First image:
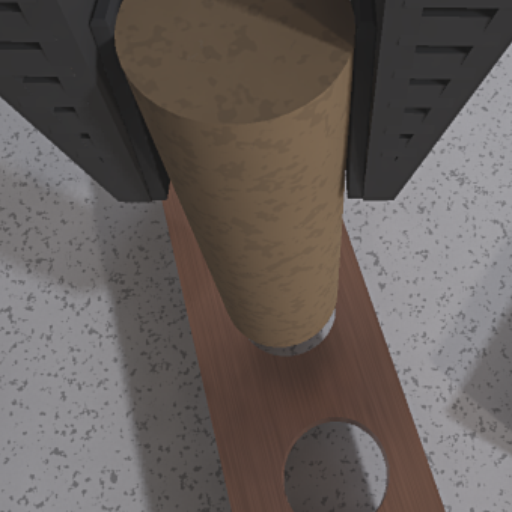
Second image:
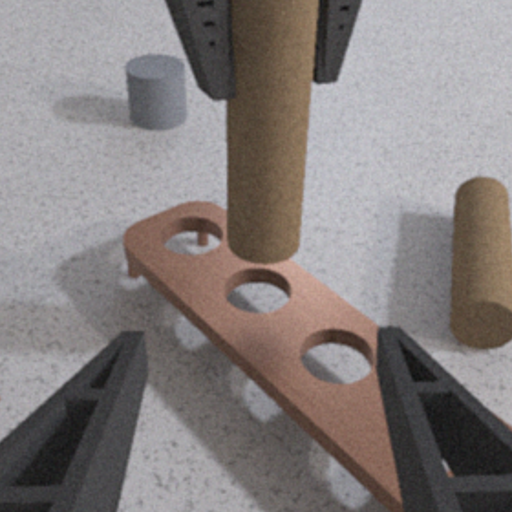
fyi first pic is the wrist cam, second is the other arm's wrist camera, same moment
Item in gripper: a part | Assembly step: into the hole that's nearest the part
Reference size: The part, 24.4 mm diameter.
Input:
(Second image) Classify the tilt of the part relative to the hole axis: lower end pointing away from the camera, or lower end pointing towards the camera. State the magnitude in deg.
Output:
0 deg
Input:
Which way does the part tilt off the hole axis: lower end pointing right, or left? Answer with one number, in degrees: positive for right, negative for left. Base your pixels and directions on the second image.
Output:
0
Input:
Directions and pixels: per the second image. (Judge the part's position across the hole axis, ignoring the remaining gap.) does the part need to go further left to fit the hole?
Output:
yes
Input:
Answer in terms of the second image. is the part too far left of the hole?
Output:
no
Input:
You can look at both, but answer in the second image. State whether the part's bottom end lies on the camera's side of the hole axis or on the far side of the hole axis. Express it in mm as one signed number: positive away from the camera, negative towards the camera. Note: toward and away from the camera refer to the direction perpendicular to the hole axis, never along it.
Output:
-4
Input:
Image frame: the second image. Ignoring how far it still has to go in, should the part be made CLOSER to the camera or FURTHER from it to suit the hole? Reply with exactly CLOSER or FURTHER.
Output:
FURTHER
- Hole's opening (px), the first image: (287, 307)
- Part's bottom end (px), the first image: (281, 291)
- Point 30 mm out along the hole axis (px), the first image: (281, 265)
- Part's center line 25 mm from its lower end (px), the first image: (274, 248)
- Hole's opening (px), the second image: (257, 289)
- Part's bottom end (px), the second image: (263, 241)
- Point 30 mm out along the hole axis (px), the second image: (259, 222)
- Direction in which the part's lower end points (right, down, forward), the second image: [-0.05, 0.78, 0.63]
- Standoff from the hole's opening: 25 mm
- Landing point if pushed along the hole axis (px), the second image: (261, 296)
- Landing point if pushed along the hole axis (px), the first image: (286, 323)
